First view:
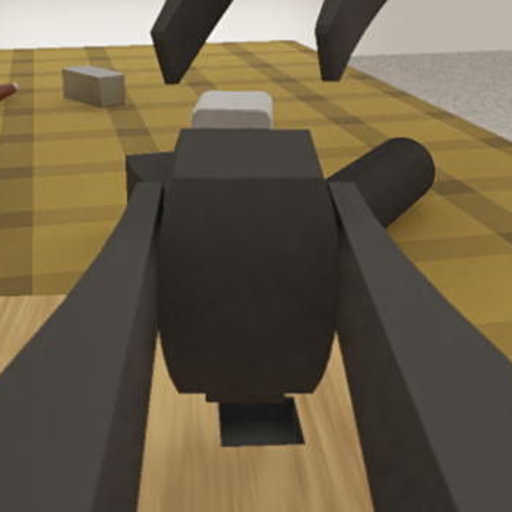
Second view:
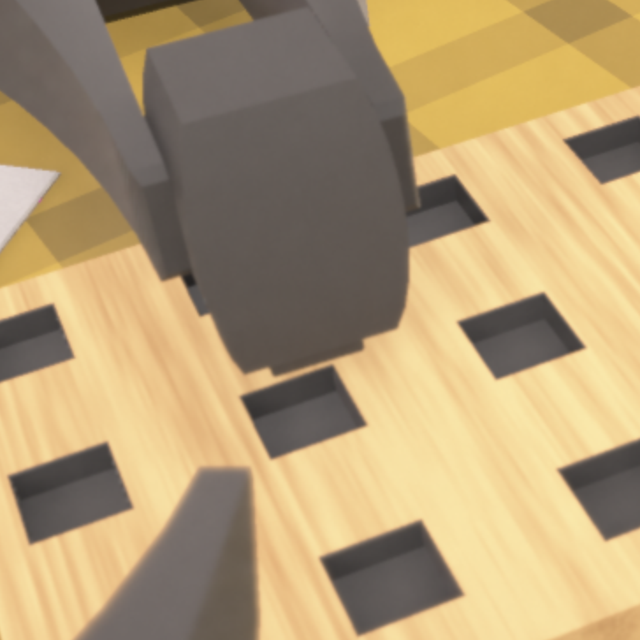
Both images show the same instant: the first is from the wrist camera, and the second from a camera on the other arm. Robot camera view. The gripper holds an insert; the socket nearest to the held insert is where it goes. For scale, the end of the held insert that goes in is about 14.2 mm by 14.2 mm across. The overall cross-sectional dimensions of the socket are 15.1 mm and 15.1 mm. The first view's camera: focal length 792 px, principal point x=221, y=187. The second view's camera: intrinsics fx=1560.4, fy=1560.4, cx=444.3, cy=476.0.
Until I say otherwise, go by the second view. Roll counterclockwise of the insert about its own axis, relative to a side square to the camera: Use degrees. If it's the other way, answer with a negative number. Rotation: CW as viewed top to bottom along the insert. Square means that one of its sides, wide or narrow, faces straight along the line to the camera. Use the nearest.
9

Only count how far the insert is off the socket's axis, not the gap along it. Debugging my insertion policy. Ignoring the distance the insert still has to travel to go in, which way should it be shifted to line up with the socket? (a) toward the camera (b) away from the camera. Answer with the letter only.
a

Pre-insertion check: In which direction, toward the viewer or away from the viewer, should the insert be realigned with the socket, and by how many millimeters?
Toward the viewer, 3 mm

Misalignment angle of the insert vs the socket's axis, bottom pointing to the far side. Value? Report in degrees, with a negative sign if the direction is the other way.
-4

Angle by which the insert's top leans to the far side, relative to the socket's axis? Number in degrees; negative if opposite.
4
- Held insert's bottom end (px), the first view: x=243, y=379
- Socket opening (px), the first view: x=259, y=420
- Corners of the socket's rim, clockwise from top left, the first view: x=218, y=399, x=292, y=397, x=303, y=443, x=222, y=446
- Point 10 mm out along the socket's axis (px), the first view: x=260, y=375
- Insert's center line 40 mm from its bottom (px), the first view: x=246, y=181
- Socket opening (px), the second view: x=302, y=410
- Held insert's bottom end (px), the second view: x=306, y=339
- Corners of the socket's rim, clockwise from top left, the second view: x=241, y=396, x=331, y=365, x=365, y=425, x=271, y=458
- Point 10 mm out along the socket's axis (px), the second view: x=292, y=362
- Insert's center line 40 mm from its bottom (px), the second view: x=256, y=99
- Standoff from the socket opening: 11 mm
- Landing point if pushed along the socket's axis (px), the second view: x=317, y=392
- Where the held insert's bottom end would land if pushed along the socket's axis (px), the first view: x=243, y=429

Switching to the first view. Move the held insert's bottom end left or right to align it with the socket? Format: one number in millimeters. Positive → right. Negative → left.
3

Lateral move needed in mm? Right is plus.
3 mm
